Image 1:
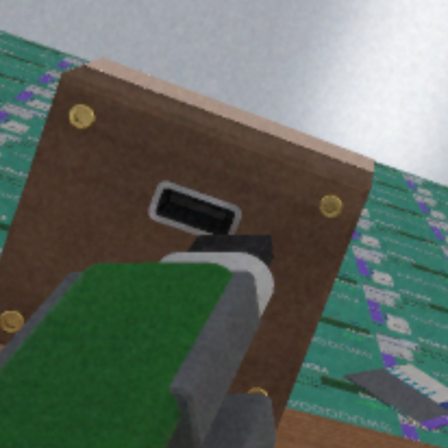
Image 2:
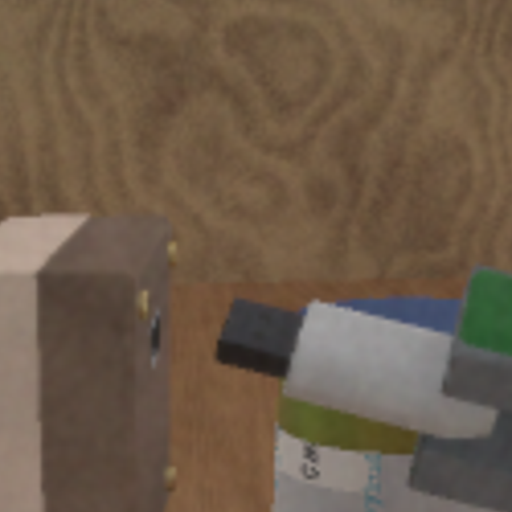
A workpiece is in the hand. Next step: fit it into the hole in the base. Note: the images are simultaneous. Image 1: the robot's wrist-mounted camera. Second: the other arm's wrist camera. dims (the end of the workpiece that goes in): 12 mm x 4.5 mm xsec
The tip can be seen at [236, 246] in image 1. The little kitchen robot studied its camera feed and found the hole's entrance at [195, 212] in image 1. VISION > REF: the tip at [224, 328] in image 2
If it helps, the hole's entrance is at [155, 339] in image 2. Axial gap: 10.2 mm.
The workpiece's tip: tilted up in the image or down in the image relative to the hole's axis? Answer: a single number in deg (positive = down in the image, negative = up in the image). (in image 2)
-14

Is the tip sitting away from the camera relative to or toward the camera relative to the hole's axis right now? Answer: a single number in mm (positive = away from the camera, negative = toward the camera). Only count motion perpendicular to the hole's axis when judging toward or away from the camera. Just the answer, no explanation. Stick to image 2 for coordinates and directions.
9

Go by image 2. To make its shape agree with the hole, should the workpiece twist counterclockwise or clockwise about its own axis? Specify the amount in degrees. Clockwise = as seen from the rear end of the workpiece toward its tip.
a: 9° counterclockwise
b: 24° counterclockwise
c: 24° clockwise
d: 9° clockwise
c

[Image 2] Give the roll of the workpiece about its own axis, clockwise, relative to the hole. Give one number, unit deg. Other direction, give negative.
-24
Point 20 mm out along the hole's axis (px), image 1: [172, 242]
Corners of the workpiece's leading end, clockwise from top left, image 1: [198, 233], [271, 233], [274, 258], [202, 258]
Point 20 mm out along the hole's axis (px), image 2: [284, 339]
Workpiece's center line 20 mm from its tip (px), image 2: [345, 360]
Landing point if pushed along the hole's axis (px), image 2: [160, 328]
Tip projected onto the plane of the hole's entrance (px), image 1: [245, 230]
